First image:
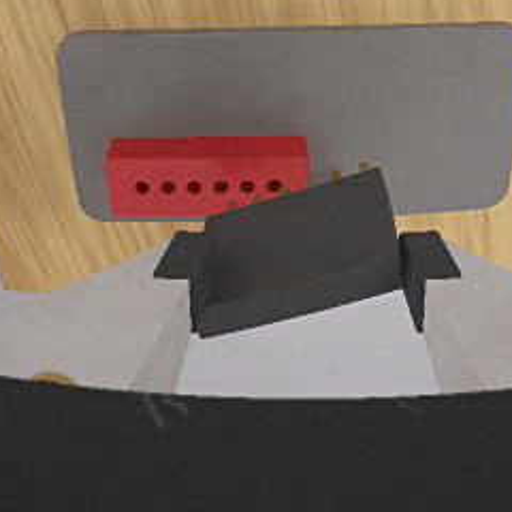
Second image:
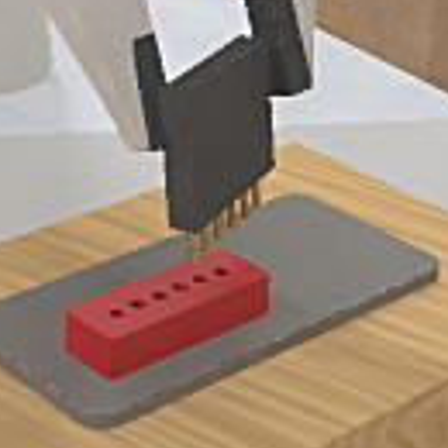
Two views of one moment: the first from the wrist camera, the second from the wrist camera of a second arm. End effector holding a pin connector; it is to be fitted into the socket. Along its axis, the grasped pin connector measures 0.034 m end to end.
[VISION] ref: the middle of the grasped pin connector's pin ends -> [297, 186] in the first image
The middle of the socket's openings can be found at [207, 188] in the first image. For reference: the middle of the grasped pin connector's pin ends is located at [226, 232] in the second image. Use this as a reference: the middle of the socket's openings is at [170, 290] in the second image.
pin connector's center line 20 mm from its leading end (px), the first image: [296, 247]
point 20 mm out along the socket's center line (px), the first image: [201, 253]
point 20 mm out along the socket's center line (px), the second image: [174, 189]
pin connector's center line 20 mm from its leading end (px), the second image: [219, 134]
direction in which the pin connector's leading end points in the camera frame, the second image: [0.07, 0.97, 0.23]
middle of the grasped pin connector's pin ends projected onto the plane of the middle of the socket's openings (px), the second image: [225, 257]
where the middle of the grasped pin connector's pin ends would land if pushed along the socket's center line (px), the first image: [296, 171]
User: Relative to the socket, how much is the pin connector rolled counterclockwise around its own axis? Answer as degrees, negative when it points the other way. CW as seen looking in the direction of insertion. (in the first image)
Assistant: 18.8
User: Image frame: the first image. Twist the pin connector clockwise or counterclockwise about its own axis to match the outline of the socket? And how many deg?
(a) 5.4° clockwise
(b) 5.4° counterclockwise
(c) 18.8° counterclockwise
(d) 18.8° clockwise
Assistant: d
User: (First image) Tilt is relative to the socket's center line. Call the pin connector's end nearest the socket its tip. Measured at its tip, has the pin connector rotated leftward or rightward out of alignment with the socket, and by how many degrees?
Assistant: Rightward, 4.0°
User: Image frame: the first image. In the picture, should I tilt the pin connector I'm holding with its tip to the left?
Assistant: Yes
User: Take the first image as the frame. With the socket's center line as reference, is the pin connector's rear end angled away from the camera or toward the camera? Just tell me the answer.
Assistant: toward
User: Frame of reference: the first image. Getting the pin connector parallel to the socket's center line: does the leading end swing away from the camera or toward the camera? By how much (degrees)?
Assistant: 4.6° toward
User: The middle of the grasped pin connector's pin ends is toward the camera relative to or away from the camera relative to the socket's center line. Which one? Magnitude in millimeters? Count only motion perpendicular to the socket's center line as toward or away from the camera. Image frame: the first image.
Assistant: 4 mm toward
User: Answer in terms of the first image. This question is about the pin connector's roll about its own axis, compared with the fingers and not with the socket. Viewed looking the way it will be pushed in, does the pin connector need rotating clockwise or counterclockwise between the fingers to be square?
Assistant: clockwise
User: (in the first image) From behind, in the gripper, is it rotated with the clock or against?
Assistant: against
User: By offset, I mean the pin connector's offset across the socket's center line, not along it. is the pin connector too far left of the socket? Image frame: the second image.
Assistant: no
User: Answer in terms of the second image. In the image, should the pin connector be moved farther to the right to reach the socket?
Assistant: No
